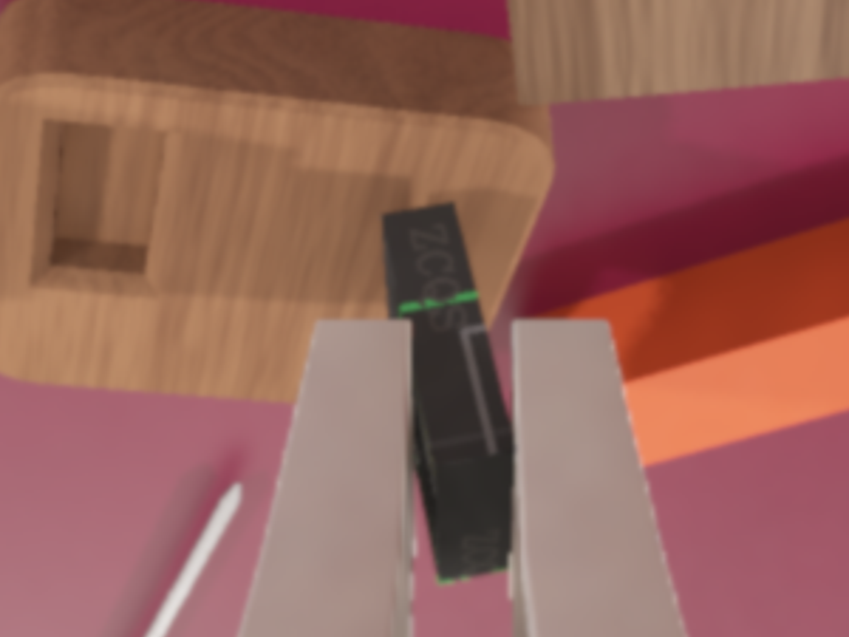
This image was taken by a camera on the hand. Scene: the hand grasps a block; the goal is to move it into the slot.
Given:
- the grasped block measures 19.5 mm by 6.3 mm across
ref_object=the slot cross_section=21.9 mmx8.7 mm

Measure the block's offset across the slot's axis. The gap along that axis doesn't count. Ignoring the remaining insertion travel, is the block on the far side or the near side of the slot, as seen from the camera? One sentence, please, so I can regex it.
It is on the far side.
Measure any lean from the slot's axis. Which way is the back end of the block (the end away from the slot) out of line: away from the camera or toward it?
Toward it
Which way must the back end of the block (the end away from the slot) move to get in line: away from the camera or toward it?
Away from the camera
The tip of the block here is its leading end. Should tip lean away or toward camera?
toward
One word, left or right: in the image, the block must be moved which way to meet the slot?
left
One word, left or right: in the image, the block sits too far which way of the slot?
right
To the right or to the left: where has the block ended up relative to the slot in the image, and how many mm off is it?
To the right, 27.9 mm
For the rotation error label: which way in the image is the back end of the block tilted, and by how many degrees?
Right, 9.6°
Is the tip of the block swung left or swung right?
It's swung left.
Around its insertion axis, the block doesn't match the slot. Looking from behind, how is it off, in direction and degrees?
Counter-clockwise by 12.7°
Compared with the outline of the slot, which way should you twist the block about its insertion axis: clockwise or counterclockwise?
Twist it clockwise.
